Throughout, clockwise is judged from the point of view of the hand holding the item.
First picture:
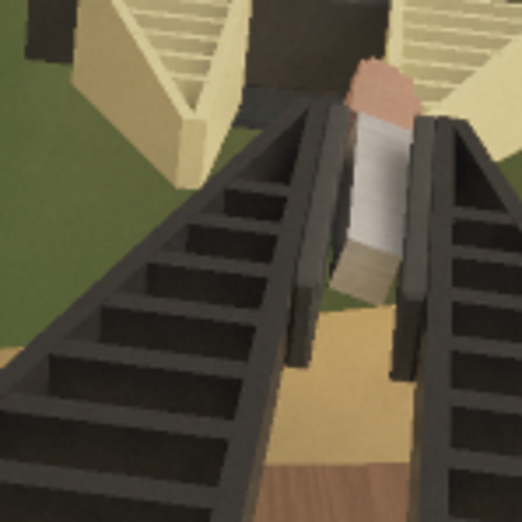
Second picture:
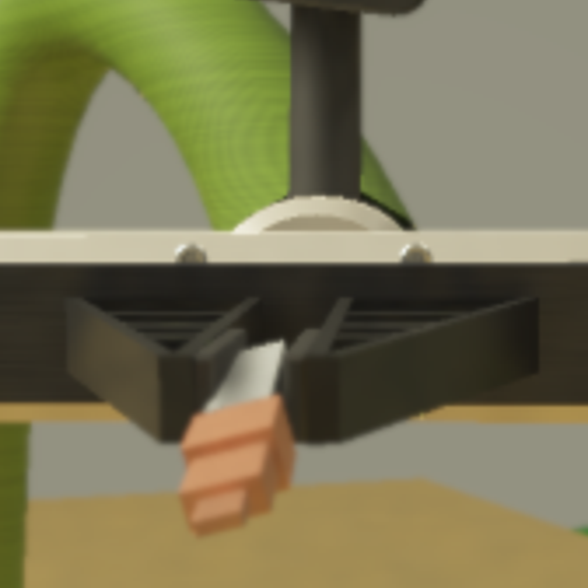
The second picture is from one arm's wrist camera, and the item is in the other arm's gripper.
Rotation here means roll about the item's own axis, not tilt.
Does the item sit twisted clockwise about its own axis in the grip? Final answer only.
Yes
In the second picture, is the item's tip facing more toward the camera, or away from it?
Toward
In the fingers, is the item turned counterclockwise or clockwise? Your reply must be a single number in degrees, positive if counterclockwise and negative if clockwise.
-14.6
